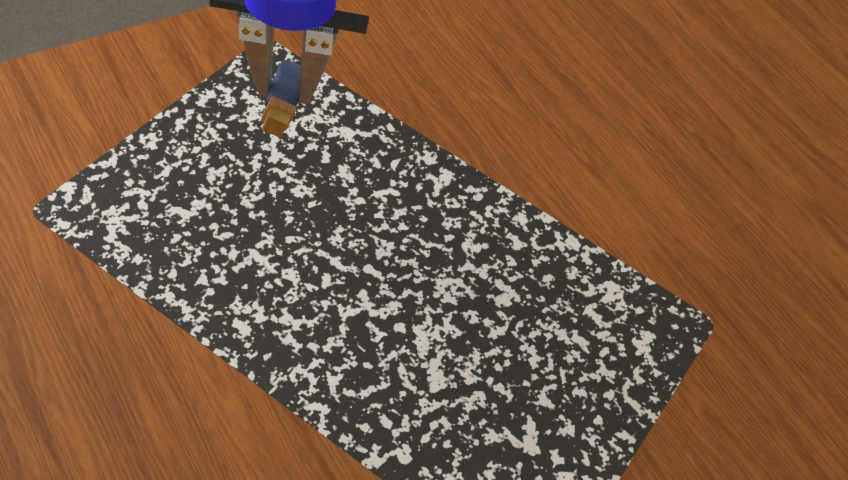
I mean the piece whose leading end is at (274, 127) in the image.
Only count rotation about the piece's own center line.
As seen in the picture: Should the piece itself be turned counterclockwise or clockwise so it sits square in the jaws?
Counterclockwise
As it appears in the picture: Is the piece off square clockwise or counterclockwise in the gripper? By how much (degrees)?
Clockwise, 18 degrees
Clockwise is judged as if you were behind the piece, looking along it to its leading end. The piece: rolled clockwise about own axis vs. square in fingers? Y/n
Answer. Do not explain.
No
